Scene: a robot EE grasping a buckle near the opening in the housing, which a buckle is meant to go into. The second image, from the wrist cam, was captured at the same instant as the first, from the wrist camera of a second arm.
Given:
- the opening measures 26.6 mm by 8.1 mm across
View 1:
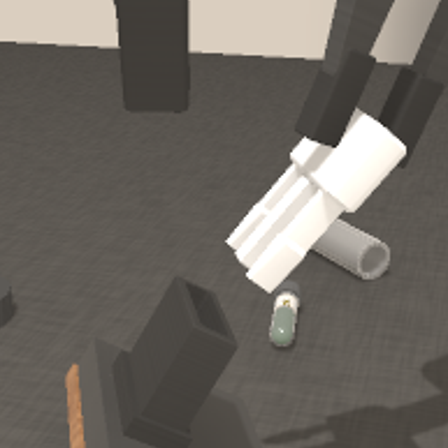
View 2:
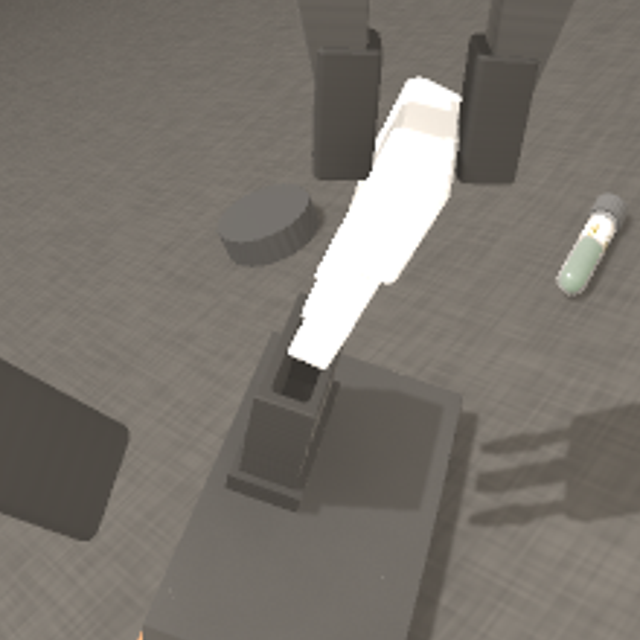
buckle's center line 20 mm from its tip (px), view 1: x=300, y=205

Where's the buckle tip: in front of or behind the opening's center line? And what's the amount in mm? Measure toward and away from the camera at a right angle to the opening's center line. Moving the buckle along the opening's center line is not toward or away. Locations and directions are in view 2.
5.6 mm in front
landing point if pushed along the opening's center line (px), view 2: x=306, y=371
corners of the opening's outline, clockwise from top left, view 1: x=184, y=281, x=210, y=293, x=229, y=337, x=201, y=325

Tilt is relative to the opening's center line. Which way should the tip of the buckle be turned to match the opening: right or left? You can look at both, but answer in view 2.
Right

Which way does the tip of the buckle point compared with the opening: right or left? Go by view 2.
Left
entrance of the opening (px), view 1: x=206, y=308
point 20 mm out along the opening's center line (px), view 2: x=325, y=282
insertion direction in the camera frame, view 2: [-0.15, 0.65, 0.74]

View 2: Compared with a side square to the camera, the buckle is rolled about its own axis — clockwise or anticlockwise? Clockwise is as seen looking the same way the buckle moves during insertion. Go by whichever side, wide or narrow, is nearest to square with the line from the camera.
anticlockwise
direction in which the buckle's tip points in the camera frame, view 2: [-0.32, 0.59, 0.74]

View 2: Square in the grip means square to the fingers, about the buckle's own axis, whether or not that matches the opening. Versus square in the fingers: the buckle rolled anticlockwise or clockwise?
clockwise
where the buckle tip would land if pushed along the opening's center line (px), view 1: x=214, y=319
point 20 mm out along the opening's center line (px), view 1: x=245, y=243
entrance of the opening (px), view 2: x=307, y=350

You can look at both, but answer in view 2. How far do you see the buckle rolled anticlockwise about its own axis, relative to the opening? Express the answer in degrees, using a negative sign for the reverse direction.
2

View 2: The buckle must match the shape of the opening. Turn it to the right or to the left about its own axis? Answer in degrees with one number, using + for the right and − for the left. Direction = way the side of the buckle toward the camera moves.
-2
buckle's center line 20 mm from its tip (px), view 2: x=363, y=245
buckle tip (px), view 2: x=321, y=316
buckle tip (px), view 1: x=247, y=266
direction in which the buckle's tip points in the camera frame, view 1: [-0.64, 0.74, 0.19]
